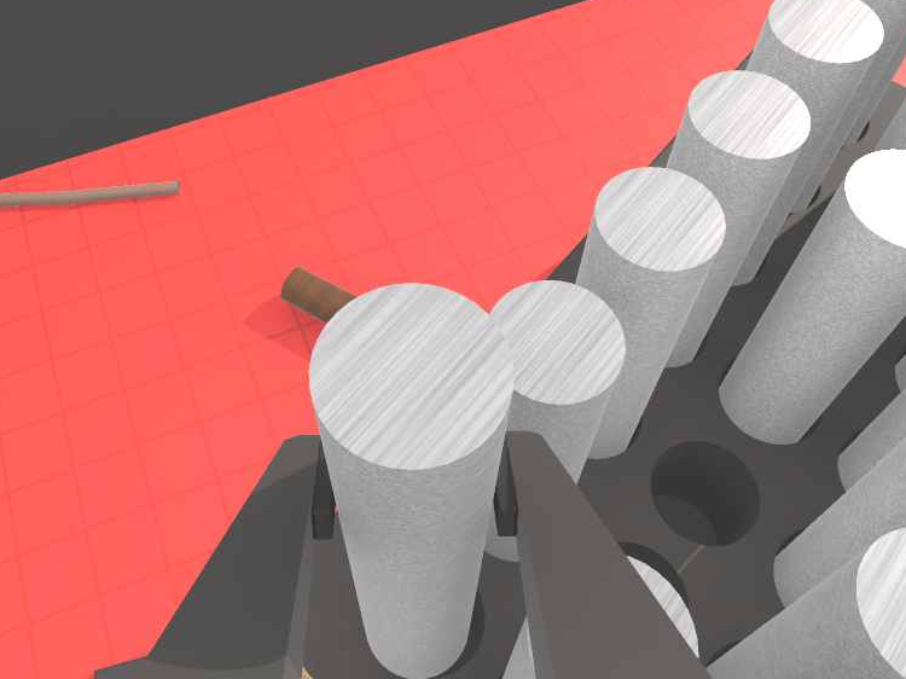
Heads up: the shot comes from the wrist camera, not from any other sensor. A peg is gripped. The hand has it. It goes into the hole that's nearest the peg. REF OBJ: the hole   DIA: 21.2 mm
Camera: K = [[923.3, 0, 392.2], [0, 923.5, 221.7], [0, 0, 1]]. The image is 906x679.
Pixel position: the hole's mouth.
(427, 615)
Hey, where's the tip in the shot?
(417, 622)
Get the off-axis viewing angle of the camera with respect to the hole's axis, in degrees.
12.3
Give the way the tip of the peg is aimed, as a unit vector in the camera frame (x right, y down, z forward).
[0.03, 0.58, 0.81]
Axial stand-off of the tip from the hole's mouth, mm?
Can't tell exactly when looking along the axis: roughly 0 to 7 mm. A side view would settle it.
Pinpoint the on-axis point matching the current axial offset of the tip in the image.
(427, 613)
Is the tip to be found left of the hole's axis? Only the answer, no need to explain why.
Yes
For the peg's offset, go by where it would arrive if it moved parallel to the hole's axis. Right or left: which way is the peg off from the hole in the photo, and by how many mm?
Left, 2.0 mm
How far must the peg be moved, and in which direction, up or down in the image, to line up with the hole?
1.5 mm up
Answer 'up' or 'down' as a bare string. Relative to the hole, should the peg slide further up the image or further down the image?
up
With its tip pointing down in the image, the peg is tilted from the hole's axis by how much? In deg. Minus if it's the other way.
+0.2
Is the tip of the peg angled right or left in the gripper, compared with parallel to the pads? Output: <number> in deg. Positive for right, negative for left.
0.0
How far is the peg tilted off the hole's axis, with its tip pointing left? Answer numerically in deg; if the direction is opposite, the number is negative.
+0.1
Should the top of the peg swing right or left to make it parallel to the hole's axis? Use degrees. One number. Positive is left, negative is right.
+0.1
